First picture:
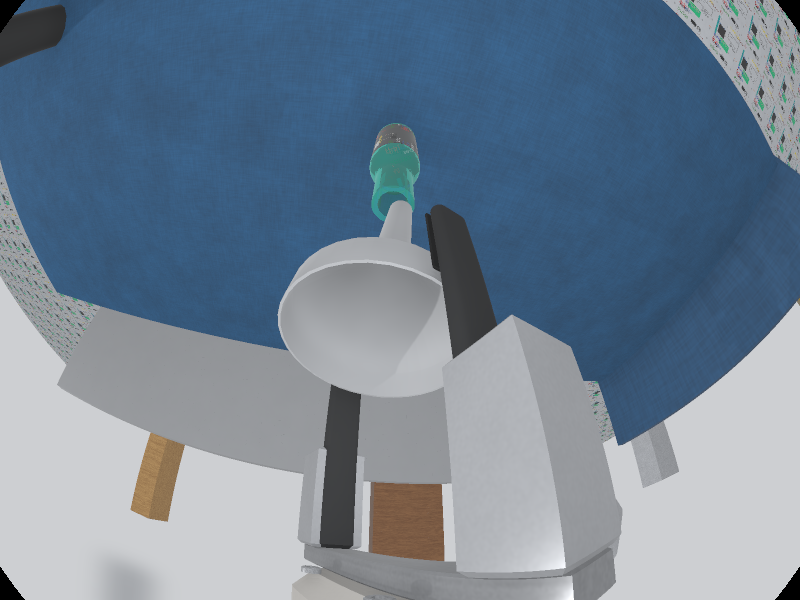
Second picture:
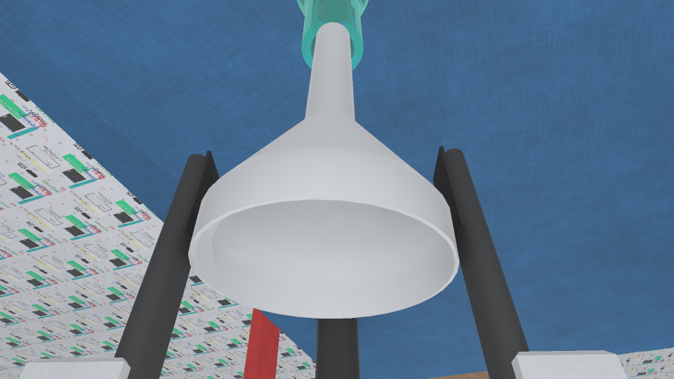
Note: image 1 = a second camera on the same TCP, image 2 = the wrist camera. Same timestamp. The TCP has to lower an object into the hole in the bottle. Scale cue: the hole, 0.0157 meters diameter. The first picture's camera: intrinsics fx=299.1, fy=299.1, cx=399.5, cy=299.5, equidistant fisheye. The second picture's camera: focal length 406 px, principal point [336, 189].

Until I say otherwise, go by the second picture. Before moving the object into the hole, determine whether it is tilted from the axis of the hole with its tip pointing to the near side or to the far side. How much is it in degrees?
6° to the near side

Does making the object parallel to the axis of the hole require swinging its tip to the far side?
yes

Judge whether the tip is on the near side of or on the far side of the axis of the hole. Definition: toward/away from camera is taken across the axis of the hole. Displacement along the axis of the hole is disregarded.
near side

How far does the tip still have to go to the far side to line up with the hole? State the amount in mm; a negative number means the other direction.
5

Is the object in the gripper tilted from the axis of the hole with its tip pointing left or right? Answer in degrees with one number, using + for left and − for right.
-1

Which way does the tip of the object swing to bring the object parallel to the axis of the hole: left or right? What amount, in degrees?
1° left
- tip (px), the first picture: [400, 210]
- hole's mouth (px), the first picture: [393, 204]
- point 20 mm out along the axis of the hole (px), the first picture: [392, 225]
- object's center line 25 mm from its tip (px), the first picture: [396, 233]
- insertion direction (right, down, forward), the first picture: [0.00, -0.72, 0.70]
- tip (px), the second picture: [333, 37]
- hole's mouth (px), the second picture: [332, 49]
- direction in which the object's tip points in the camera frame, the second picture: [0.02, -0.80, 0.60]
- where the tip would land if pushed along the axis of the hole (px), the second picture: [333, 36]
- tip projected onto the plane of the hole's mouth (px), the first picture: [400, 209]

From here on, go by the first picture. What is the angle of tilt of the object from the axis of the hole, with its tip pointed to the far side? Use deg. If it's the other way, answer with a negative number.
4
